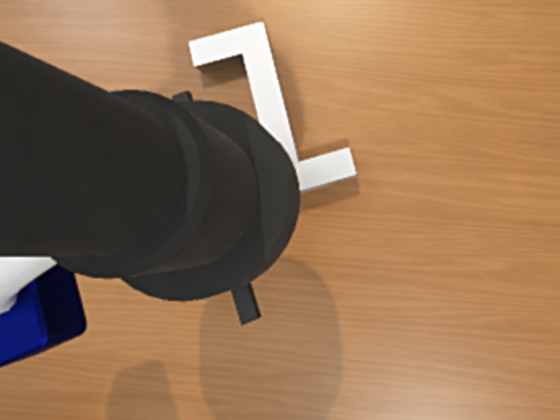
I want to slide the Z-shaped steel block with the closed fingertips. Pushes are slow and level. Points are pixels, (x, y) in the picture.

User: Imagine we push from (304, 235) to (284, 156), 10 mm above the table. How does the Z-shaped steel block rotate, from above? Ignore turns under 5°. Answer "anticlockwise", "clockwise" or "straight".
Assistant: straight

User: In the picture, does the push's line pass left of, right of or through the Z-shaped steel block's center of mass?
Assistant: Through it

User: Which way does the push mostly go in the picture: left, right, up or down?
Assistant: up
